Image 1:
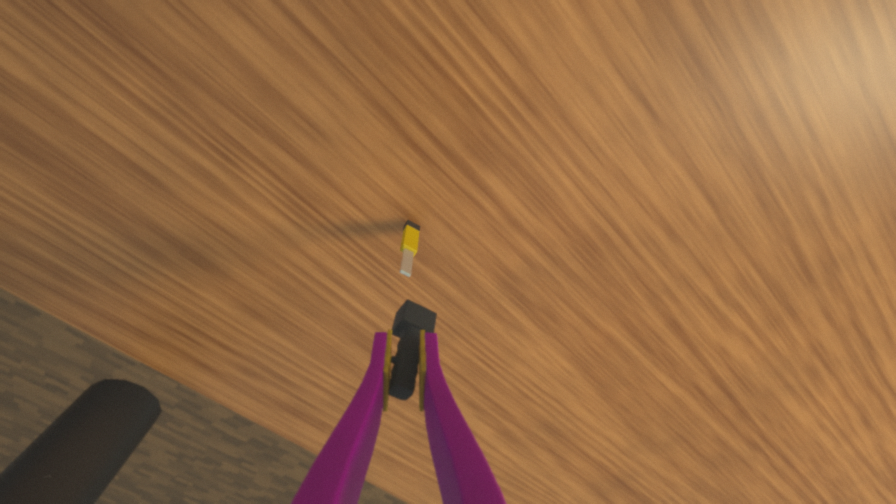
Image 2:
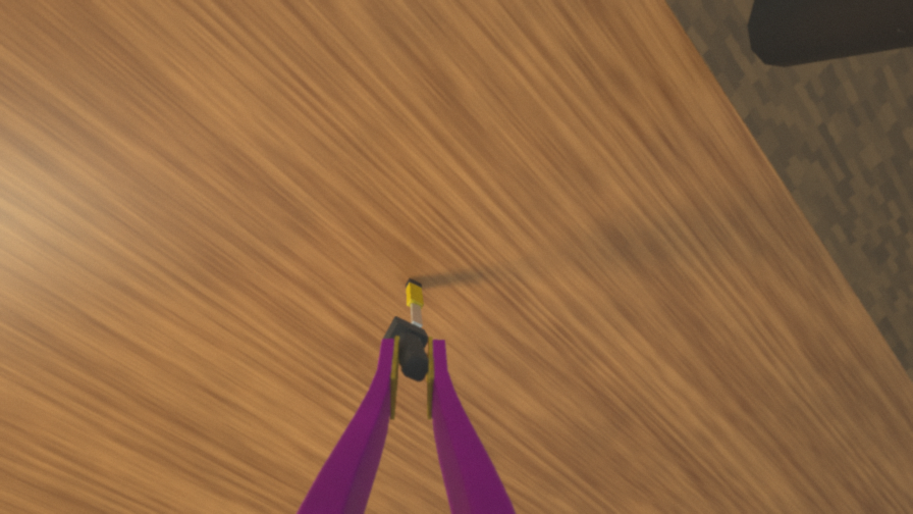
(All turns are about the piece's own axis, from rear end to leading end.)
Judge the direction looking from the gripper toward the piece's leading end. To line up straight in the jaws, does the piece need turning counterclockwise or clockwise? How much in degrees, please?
Counterclockwise, 27°
